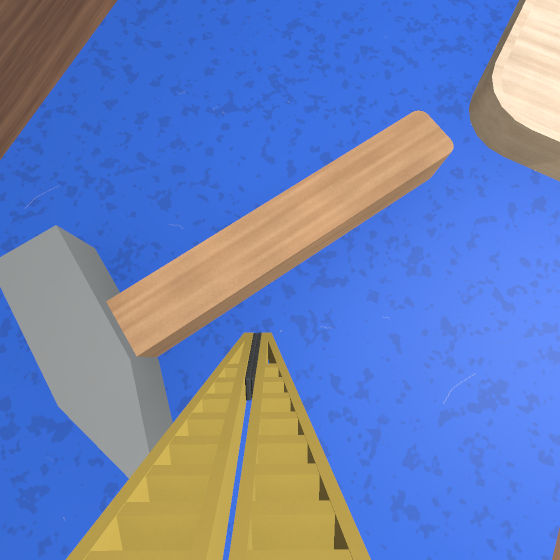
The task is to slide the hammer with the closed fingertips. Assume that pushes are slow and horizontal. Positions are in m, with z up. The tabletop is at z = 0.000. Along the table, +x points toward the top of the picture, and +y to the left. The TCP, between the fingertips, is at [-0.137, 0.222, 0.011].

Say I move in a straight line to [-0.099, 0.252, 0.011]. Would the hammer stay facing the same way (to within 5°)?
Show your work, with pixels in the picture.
The push goes from [258, 341] to [187, 248].
In the picture, it goes mostly up.
The center of mass is at [112, 331].
The push's line passes right of the center of mass.
Pushing up, right of the center of mass, turns it counterclockwise.
Answer: No
